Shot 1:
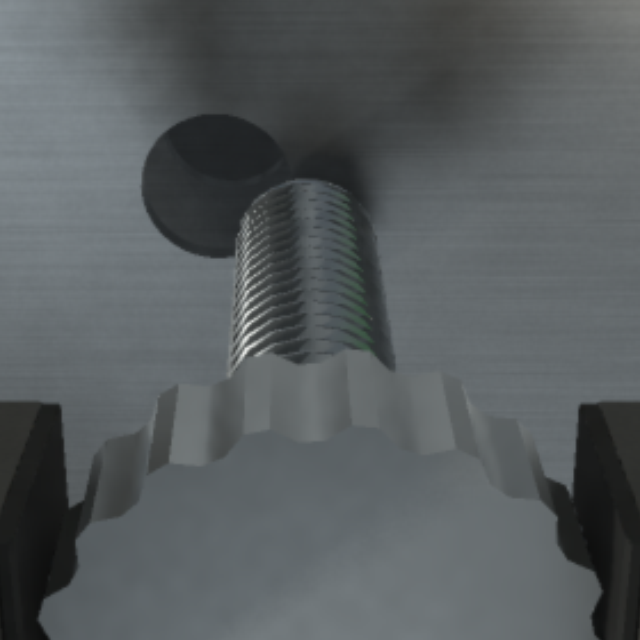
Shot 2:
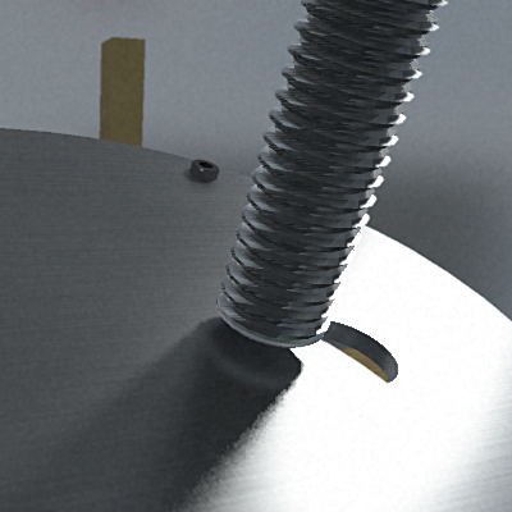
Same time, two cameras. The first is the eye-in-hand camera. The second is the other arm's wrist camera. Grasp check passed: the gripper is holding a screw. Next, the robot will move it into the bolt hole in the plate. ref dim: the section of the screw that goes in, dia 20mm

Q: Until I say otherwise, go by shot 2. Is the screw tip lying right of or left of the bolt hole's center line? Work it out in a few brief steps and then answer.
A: Tip at [269, 319], bolt hole at [341, 350]
Gap along the axis ≈ 2.9 mm
Pushed straight in, it lands at [264, 333]
Its miss has a component of 78.2 px left
Scale that way ≈ 5.73 px/mm
Offset = 78.2 / 5.73 = 13.6 mm
Answer: Left
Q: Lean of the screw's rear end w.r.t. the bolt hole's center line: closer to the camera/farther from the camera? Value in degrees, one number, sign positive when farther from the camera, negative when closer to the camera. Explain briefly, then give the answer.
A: Tip at [269, 319]
50 mm back along its center line: [369, 12]
If it were straight, that would be at [382, 16]
The difference has a component of 0.3 px farther from the camera
At about 1.3 px/mm, that's 0.3 / 1.3 = 0.2 mm
Its rear end leans asin(0.2 / 50) = 0° that way
Answer: 0
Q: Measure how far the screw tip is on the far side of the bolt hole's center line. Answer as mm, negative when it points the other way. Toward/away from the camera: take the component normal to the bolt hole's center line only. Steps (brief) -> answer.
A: Shot 2: tip at [269, 319], bolt hole at [341, 350]
Shot 1: tip at [306, 242], bolt hole at [217, 187]
Let g be the gap along the axis, d the offset away from shot 2's camera, and s the offset to the right in shot 2
s ≈ -13.6 mm
In shot 2 it looks 0.3 mm out along the axis: 0.89 g + 0.45 d + 0.02 s = 0.3
In shot 1 it looks 5.0 mm out along the axis: 0.32 g + 0.77 d - 0.55 s = 5.0
Solving: g = 2.9 mm, d = -4.4 mm
Answer: -4.4
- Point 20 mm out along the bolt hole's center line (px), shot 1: [207, 237]
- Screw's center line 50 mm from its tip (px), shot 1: [313, 416]
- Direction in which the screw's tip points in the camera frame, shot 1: [-0.02, -0.43, 0.90]
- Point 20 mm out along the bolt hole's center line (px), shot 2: [386, 249]
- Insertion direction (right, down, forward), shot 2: [-0.25, 0.77, 0.59]
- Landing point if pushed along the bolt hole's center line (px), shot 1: [306, 235]
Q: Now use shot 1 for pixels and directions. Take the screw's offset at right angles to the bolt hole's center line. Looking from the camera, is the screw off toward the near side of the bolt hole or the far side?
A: Far side
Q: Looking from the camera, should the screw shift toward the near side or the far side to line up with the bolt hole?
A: Near side
